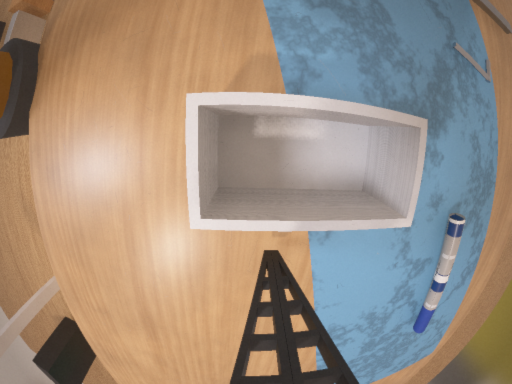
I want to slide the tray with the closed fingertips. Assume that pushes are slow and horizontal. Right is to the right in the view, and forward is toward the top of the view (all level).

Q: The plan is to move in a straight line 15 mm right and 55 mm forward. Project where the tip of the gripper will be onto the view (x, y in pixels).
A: [303, 153]

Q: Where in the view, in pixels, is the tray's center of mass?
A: [305, 157]

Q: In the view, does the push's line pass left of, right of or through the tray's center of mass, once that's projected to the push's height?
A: Through it

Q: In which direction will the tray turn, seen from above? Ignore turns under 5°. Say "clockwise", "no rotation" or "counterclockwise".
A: no rotation

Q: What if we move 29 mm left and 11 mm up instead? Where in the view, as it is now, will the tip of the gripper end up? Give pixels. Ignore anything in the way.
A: [216, 264]
